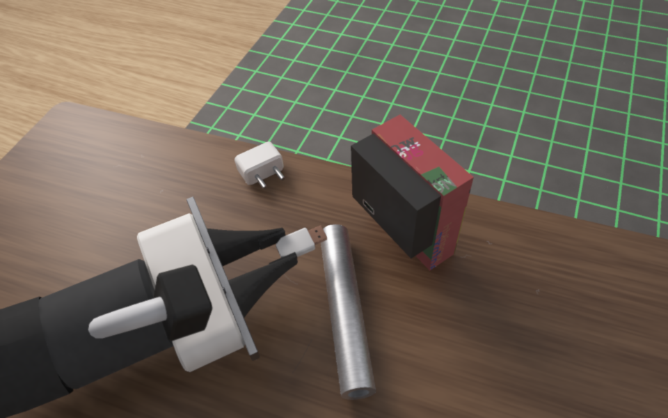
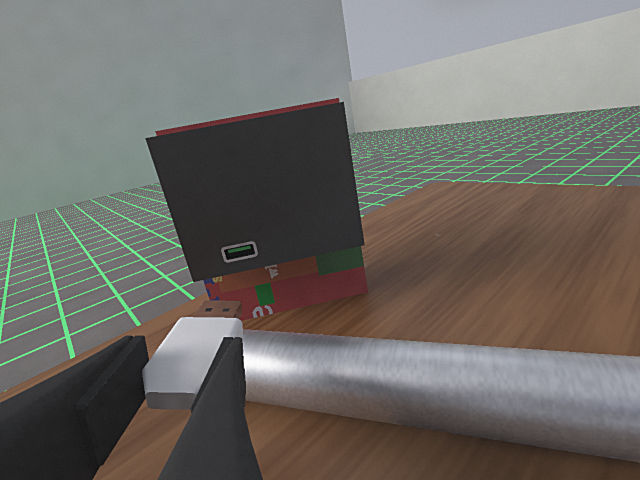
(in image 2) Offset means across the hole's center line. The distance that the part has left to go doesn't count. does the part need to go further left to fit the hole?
no
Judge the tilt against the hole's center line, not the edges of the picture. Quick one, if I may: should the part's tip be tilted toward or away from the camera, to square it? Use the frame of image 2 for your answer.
Away
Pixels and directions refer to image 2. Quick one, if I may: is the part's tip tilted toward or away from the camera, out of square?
Toward
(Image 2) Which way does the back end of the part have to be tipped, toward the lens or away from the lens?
Toward the lens
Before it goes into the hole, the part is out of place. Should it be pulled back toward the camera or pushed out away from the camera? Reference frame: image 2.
Pulled back
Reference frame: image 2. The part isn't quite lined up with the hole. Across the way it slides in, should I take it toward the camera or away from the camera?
toward
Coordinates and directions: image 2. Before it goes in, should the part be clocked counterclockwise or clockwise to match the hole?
counterclockwise
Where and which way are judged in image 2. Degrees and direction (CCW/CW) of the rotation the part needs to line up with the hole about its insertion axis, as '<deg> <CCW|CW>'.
10 CCW
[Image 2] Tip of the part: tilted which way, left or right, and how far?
8° to the right
